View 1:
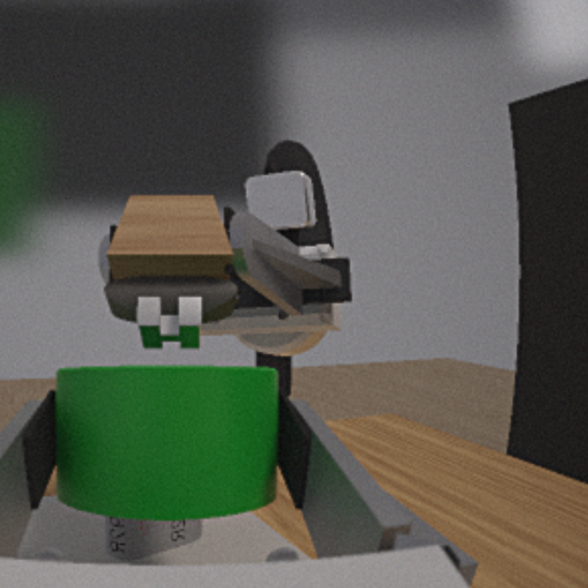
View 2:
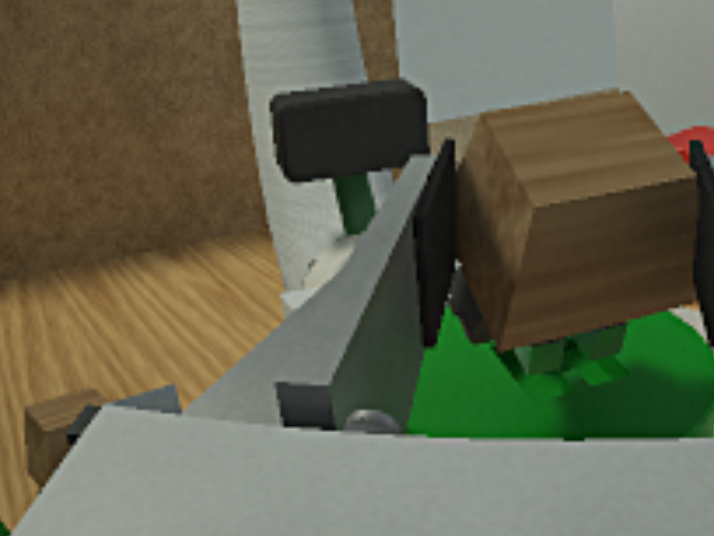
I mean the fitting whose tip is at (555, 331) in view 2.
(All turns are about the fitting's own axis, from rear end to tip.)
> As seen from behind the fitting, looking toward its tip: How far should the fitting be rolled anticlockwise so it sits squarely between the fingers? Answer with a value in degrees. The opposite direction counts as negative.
-23
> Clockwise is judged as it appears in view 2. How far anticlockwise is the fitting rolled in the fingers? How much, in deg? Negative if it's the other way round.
23
